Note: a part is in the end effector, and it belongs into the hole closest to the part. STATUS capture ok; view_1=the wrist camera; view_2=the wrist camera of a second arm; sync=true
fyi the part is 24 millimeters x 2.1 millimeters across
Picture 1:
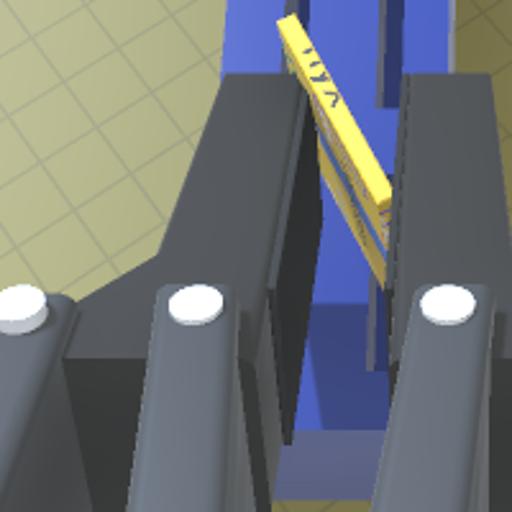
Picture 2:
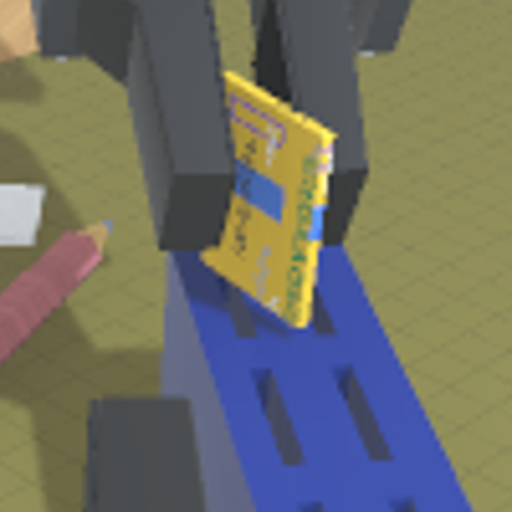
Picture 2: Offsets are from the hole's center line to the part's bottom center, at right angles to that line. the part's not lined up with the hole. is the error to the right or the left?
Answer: to the right
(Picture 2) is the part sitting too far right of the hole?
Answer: yes
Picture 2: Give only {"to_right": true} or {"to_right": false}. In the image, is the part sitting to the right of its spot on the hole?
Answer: {"to_right": true}
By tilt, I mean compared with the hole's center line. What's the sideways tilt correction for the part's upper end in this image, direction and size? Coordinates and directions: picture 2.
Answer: Left, 2°
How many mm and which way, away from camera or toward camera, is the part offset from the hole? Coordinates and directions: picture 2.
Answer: 2.8 mm toward the camera.
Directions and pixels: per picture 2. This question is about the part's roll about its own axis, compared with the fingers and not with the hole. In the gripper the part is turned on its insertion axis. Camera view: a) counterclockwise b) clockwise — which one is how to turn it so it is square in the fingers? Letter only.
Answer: b
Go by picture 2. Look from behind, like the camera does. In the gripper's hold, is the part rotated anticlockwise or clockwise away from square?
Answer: It's rotated anticlockwise by 28 degrees.
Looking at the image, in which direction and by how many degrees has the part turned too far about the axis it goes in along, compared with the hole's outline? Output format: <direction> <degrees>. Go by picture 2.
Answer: counterclockwise 28
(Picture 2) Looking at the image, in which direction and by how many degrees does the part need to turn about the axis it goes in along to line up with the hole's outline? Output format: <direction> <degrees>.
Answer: clockwise 28
